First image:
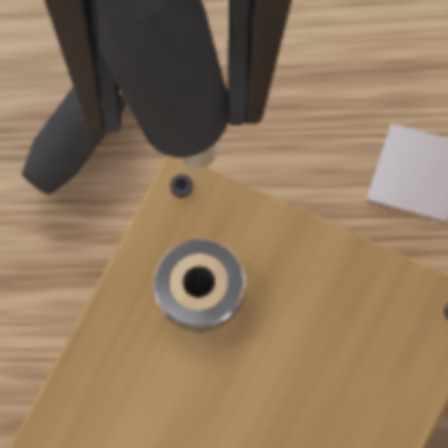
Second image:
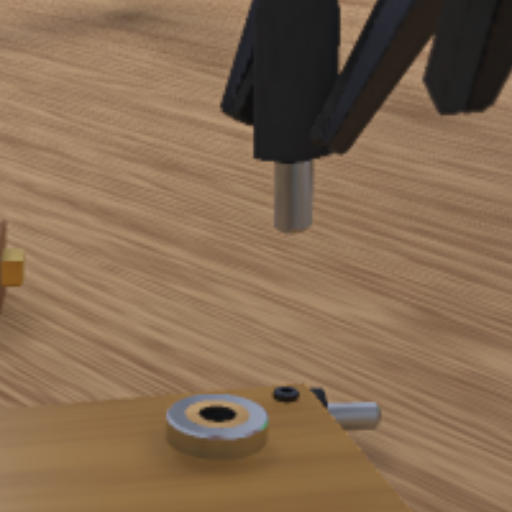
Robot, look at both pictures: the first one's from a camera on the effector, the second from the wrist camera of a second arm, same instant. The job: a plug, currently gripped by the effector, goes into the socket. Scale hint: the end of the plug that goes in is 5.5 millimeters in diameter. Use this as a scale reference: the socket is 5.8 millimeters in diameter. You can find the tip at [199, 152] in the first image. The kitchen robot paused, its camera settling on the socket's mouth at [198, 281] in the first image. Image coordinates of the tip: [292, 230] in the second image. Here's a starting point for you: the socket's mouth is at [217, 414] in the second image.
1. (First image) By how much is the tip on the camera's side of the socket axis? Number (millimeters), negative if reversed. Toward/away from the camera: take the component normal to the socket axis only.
-9.9
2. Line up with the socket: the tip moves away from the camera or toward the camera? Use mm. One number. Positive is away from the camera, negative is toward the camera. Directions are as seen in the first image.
-9.9
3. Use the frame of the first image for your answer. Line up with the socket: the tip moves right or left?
Left
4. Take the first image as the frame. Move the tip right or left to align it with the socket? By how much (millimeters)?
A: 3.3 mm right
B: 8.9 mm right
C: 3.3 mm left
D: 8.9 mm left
C
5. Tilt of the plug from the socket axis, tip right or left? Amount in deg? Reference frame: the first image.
Right, 6°
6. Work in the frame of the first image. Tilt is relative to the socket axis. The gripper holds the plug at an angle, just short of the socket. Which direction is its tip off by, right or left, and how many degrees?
Right, 6 degrees
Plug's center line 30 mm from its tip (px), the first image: [150, 24]
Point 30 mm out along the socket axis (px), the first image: [185, 217]
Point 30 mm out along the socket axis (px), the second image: [233, 224]
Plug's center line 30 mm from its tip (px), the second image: [297, 9]
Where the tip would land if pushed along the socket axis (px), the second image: [273, 400]
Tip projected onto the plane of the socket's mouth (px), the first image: [209, 223]
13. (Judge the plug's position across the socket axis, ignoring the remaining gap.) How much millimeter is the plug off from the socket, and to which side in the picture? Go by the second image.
8.3 mm to the right
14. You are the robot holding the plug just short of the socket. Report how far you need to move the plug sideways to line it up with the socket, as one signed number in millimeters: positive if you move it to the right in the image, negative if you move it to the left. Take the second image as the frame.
-8.3 mm
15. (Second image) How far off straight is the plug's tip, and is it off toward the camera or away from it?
4°, toward the camera
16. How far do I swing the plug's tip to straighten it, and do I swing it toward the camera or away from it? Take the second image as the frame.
4°, away from the camera
